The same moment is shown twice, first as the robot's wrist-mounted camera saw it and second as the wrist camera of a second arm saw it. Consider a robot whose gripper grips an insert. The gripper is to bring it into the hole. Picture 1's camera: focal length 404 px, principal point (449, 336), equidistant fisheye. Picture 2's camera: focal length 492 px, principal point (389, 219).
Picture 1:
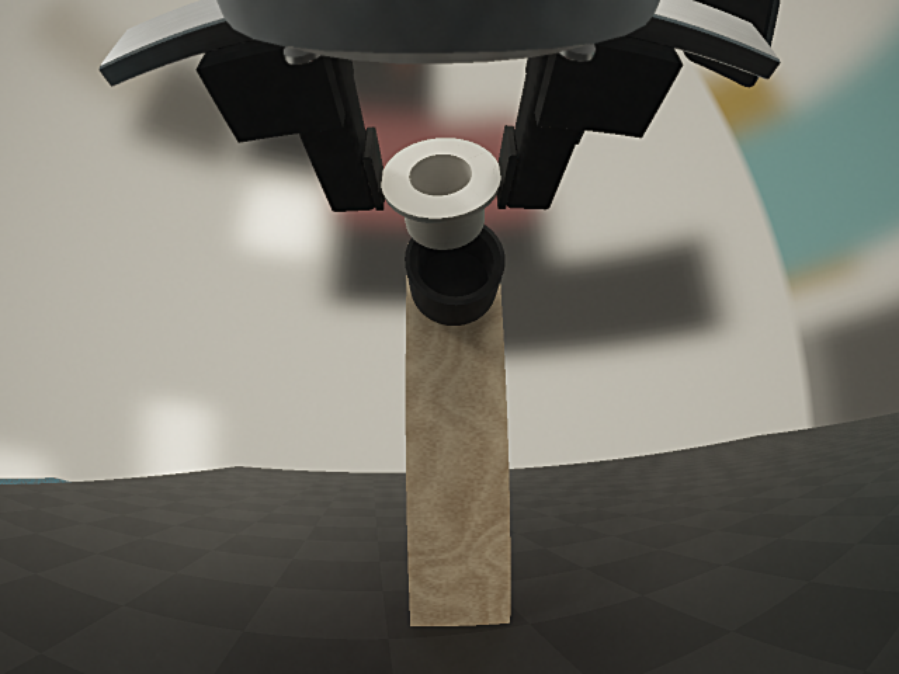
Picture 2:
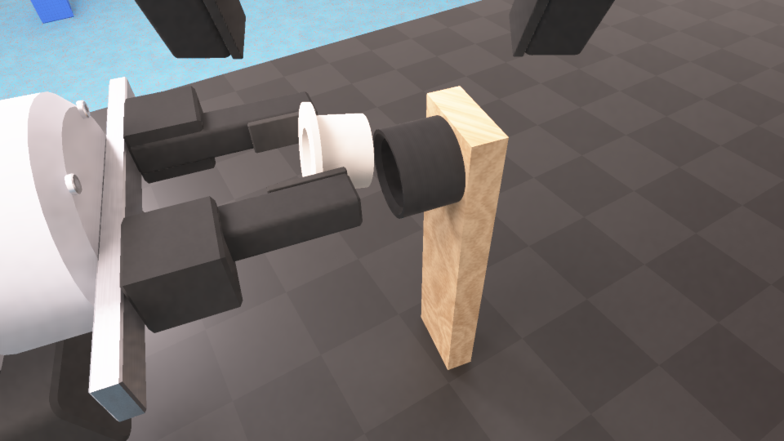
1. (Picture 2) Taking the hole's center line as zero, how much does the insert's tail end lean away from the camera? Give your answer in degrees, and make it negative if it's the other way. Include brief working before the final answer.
If it were straight, the insert would be seen about 78° from end-on
It's seen about 75° from end-on
Its tail end leans 78 - 75 = 3° toward the camera, so its leading end points away from the camera
So: -3
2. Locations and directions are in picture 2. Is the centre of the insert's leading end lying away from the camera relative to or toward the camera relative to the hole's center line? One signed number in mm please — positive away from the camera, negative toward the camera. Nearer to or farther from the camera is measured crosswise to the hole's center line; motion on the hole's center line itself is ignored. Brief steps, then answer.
Picture 2: leading end at (363, 150), hole at (387, 174)
Picture 1: leading end at (445, 218), hole at (455, 257)
Let g be the gap along the axis, d the offset away from picture 2's camera, and s the offset downward in picture 2
s ≈ -9.3 mm
In picture 2 it looks 5.5 mm out along the axis: 0.97 g + 0.25 d + 0.01 s = 5.5
In picture 1 it looks 11.5 mm out along the axis: 0.45 g - 0.62 d - 0.64 s = 11.5
Solving: g = 6.8 mm, d = -4.0 mm
So: -4.0
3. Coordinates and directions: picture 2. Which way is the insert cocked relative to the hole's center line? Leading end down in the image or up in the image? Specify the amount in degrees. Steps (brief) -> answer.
Leading end at (363, 150)
10 mm back along its center line: (332, 152)
If it were straight, that would be at (333, 158)
The difference has a component of 5.4 px up in the image
At about 3.24 px/mm, that's 5.4 / 3.24 = 1.7 mm
Its tail end leans asin(1.7 / 10) = 10° that way, so its leading end points down in the image
So: 10 deg down
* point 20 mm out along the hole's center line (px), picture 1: (457, 223)
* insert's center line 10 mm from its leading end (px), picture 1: (442, 195)
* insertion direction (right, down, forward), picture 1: [-0.01, 0.26, 0.96]
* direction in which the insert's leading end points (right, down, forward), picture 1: [0.06, 0.41, 0.91]
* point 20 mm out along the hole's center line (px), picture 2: (329, 190)
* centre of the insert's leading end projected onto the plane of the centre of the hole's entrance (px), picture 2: (383, 145)
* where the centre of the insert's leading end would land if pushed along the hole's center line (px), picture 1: (444, 230)
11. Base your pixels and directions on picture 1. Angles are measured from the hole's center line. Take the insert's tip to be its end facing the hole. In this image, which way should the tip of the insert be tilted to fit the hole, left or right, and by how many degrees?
Left, 4 degrees
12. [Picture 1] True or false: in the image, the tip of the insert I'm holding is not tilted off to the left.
True
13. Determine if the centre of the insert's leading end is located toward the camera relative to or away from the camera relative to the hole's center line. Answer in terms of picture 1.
away
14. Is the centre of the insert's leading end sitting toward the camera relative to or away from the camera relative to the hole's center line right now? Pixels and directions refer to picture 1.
away
